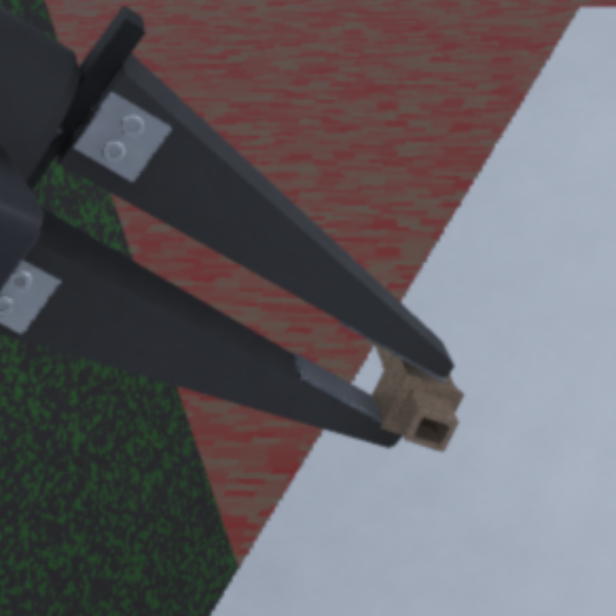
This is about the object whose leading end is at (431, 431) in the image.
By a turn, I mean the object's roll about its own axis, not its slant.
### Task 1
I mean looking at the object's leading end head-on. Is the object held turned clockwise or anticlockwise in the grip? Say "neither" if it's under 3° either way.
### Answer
anticlockwise
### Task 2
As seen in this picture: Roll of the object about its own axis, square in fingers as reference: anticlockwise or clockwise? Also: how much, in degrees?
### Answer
anticlockwise, 11°
